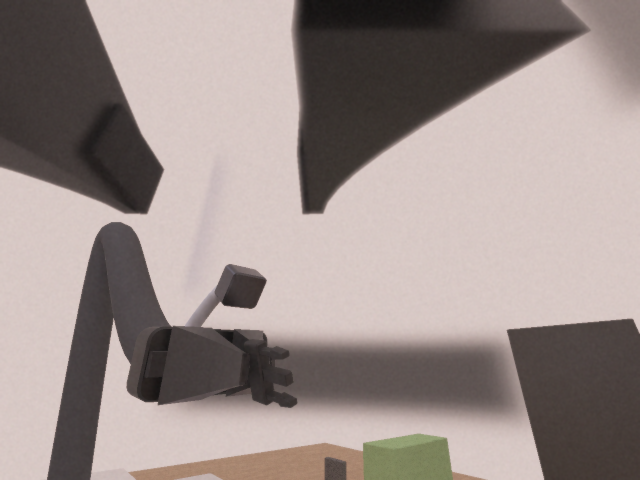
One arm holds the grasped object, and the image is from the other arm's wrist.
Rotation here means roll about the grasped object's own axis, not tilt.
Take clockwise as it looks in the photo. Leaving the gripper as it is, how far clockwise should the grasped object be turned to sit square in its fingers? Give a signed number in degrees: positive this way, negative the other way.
20
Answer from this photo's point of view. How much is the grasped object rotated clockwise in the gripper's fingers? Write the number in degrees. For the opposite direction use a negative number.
-20
